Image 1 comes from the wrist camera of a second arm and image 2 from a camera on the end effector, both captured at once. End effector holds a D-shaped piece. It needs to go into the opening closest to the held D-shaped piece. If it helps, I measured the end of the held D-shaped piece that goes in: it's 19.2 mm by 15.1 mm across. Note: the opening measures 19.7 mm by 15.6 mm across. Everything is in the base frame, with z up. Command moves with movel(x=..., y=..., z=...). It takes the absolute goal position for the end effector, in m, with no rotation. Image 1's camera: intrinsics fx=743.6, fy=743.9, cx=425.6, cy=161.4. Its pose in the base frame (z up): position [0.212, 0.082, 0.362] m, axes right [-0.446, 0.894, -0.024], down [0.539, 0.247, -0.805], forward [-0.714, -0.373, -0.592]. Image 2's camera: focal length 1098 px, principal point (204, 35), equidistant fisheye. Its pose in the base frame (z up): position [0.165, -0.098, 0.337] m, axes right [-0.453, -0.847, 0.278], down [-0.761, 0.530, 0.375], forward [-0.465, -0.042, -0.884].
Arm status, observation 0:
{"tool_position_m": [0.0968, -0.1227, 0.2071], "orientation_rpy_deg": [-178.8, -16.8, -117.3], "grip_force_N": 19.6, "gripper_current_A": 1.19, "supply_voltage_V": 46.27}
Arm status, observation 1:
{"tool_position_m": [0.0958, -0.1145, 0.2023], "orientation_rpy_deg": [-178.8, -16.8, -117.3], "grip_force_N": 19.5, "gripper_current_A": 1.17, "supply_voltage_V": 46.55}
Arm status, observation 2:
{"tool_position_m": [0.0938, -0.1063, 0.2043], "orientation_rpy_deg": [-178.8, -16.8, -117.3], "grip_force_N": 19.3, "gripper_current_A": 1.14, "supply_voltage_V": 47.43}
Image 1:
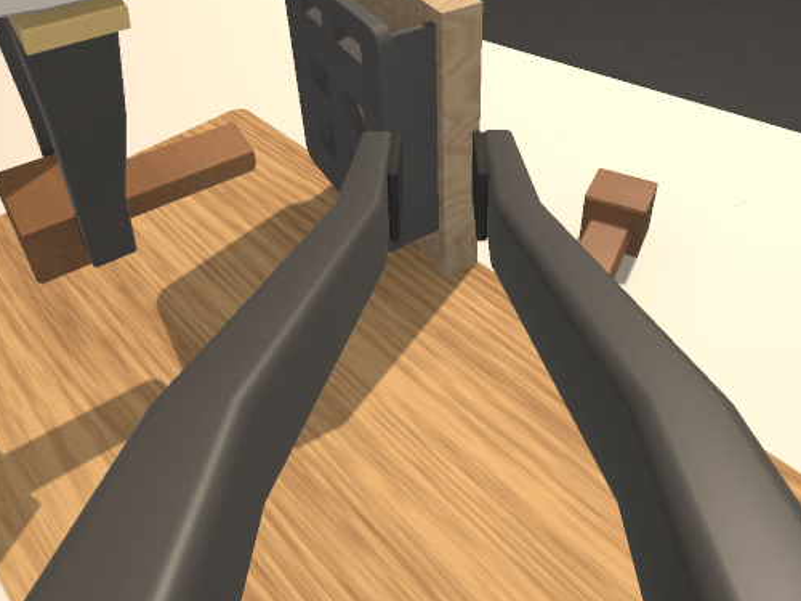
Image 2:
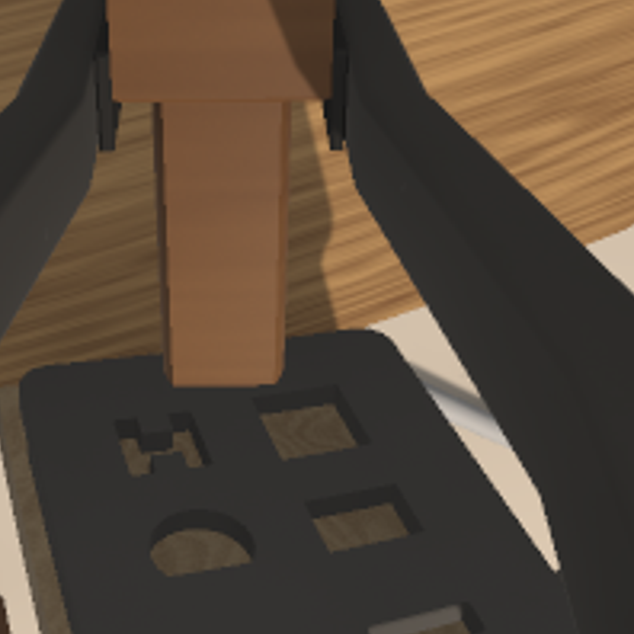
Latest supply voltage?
47.43 V
